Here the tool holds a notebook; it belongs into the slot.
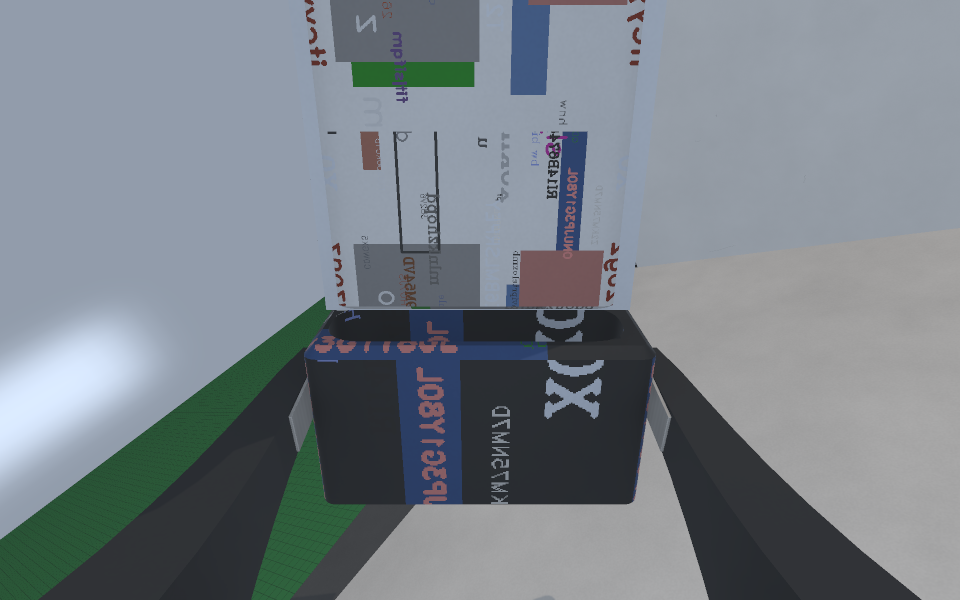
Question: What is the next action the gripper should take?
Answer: It's lined up and straight, so guide it straight in.
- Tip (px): [476, 296]
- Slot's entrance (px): [476, 322]
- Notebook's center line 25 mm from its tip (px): [475, 196]
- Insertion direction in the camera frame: [0.00, 0.92, 0.38]
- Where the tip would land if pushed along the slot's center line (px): [476, 322]
